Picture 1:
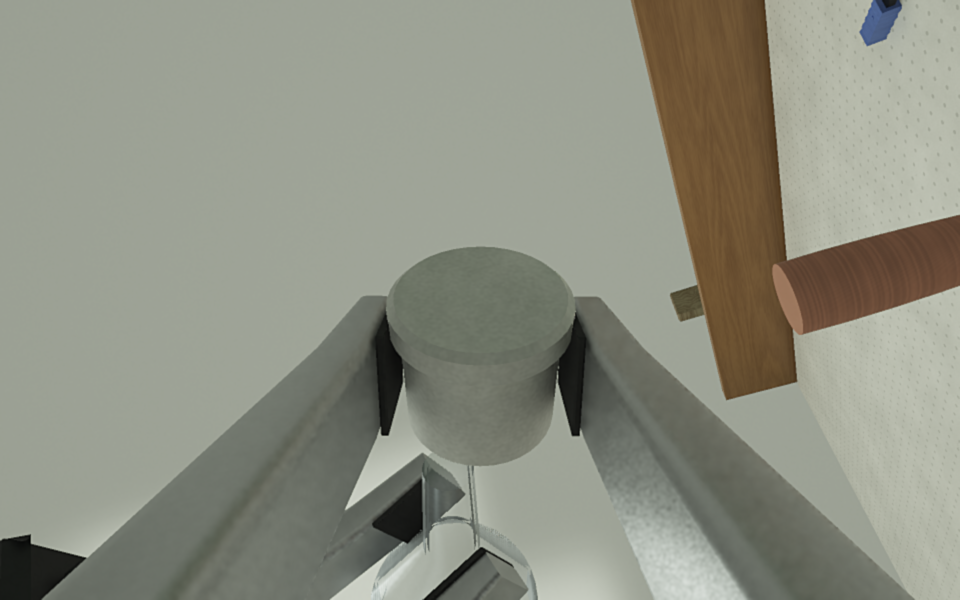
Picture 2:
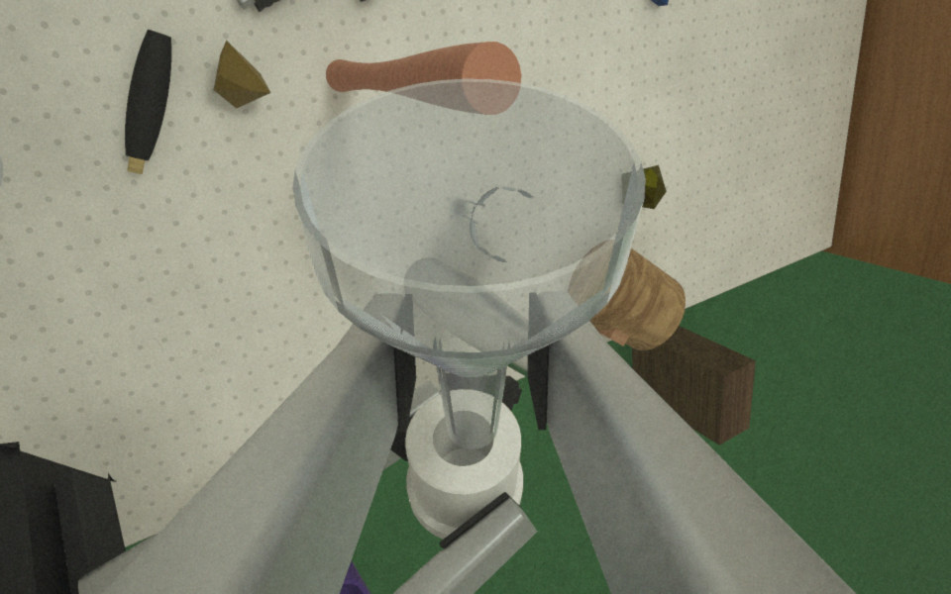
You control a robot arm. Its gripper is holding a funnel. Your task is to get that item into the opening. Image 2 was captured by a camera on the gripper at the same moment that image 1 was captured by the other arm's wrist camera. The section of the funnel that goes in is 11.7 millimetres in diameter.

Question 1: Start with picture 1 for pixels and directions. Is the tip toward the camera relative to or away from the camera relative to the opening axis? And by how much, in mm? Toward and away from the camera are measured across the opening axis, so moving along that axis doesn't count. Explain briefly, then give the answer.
Picture 1: tip at (448, 468), opening at (480, 407)
Picture 2: tip at (472, 425), opening at (463, 437)
Let g be the gap along the axis, d the offset away from picture 1's camera, and s the offset to the right in picture 1
s ≈ -5.9 mm
In picture 1 it looks 10.8 mm out along the axis: 0.67 g - 0.74 d - 0.03 s = 10.8
In picture 2 it looks 2.0 mm out along the axis: 0.48 g + 0.4 d + 0.79 s = 2.0
Solving: g = 14.7 mm, d = -1.0 mm
Answer: toward, 1.0 mm

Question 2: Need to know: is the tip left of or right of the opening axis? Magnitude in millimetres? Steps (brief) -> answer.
Tip at (448, 468), opening at (480, 407)
Gap along the axis ≈ 14.8 mm
Pushed straight in, it lands at (445, 413)
Its miss has a component of 35.3 px left
Scale that way ≈ 6.0 px/mm
Offset = 35.3 / 6.0 = 5.9 mm
Answer: left, 5.9 mm

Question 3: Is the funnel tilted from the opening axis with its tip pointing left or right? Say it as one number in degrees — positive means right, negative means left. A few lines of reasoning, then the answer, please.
Tip at (448, 468)
30 mm back along its center line: (452, 555)
If it were straight, that would be at (452, 555)
The difference has a component of 0.0 px left
At about 4.73 px/mm, that's 0.0 / 4.73 = 0.0 mm
Its back end leans asin(0.0 / 30) = 0° that way
Answer: 0

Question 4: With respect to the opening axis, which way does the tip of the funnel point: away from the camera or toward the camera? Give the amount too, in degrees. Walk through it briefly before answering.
Tip at (448, 468)
30 mm back along its center line: (452, 555)
If it were straight, that would be at (452, 555)
The difference has a component of 0.0 px toward the camera
At about 4.5 px/mm, that's 0.0 / 4.5 = 0.0 mm
Its back end leans asin(0.0 / 30) = 0° that way
Answer: 0°
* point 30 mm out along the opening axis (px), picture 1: (480, 510)
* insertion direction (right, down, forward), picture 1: [0.00, -0.79, -0.61]
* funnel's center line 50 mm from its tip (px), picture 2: (469, 215)
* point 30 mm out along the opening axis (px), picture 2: (460, 351)
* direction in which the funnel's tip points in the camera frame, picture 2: [0.00, 0.67, 0.74]
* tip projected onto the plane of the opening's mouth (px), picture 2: (473, 462)

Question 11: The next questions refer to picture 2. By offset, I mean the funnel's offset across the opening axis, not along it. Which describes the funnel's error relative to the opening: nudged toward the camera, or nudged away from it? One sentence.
It's nudged toward the camera.
